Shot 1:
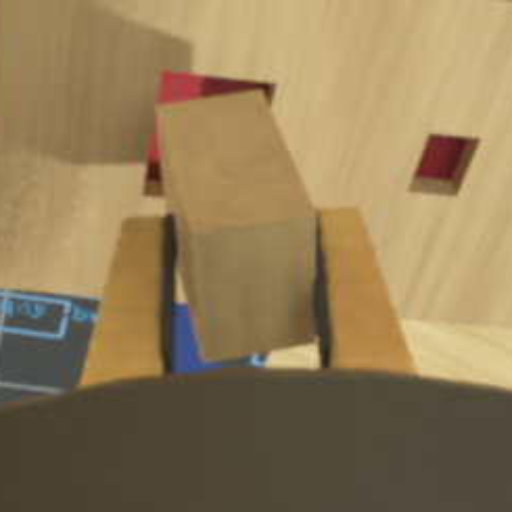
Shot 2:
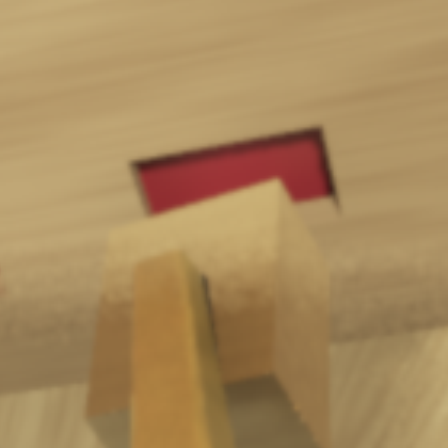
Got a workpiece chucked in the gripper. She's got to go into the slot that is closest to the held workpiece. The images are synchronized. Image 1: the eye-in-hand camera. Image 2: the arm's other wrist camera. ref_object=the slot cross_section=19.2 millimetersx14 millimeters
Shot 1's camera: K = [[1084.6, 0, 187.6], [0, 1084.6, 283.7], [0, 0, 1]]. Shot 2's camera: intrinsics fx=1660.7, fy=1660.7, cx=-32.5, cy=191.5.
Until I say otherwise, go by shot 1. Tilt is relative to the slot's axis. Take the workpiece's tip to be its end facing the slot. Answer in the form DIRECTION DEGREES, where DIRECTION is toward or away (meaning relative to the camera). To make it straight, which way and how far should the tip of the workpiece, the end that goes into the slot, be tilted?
toward 3.2

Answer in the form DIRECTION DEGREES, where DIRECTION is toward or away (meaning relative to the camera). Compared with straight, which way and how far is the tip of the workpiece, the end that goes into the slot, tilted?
away 3.2

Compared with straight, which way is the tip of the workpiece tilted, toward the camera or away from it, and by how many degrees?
Away from the camera, 3.2°

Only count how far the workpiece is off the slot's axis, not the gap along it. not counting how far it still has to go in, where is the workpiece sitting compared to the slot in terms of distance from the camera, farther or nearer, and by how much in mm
nearer, 2.2 mm

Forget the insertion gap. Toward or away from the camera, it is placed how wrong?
Too much toward the camera

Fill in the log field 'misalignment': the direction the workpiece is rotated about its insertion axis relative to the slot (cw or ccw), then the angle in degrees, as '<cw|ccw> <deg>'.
ccw 12.9

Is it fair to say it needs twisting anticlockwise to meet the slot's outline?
No

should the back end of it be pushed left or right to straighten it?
left

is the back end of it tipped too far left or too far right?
right

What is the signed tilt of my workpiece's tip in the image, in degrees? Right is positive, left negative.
-7.1°
